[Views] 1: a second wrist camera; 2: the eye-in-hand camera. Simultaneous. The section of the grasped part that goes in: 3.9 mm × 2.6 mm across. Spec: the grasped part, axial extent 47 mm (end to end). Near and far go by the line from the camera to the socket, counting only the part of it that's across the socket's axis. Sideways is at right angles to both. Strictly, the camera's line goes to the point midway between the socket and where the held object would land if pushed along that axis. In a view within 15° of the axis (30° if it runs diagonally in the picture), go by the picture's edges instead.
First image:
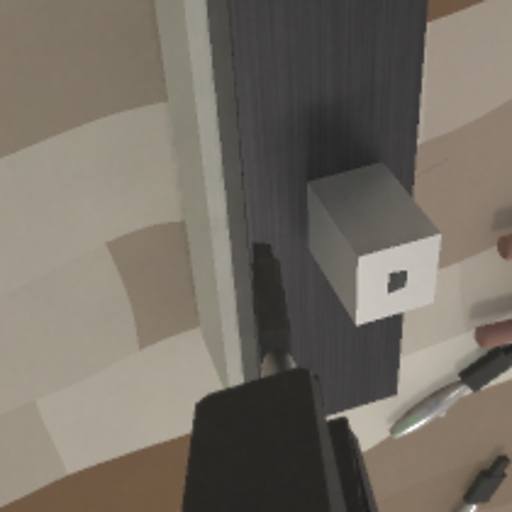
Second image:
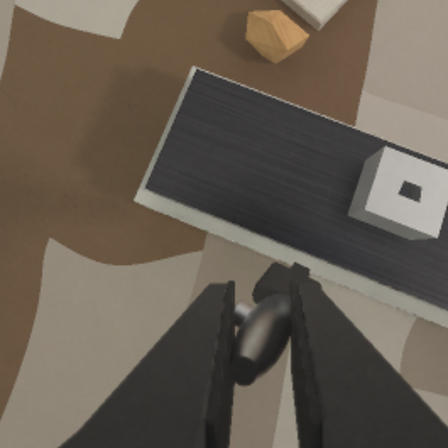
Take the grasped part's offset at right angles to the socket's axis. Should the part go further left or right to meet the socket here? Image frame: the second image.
right
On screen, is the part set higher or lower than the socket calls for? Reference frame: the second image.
lower
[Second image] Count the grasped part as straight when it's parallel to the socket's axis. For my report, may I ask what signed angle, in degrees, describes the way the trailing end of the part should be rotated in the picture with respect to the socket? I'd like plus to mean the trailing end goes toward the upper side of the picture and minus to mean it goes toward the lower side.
+11°
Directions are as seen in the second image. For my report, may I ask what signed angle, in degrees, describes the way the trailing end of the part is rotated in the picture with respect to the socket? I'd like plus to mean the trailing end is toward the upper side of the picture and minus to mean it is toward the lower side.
-11°
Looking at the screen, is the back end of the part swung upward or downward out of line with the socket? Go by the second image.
downward
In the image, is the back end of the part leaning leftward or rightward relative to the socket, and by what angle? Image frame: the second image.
Leftward, 13°
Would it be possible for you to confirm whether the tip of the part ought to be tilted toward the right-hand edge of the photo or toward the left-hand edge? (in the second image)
It ought to be tilted toward the left-hand edge.
